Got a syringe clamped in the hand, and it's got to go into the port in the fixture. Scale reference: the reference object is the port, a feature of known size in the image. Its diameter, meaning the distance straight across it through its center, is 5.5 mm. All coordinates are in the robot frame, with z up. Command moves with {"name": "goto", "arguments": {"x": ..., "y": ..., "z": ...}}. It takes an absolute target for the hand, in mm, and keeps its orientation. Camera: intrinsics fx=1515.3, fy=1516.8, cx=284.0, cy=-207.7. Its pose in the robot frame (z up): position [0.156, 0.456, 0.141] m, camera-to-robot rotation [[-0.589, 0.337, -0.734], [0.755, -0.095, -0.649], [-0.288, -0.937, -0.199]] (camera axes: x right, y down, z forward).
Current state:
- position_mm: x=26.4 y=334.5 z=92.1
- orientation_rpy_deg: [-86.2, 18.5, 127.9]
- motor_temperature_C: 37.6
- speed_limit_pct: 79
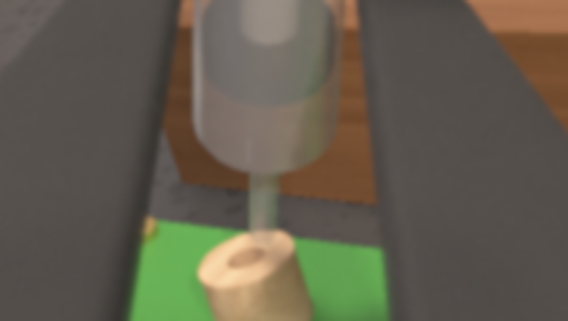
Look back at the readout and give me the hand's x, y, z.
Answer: x=26.4 y=334.5 z=92.1
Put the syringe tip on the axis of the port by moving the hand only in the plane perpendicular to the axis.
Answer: {"name": "goto", "arguments": {"x": 28.0, "y": 331.5, "z": 92.1}}
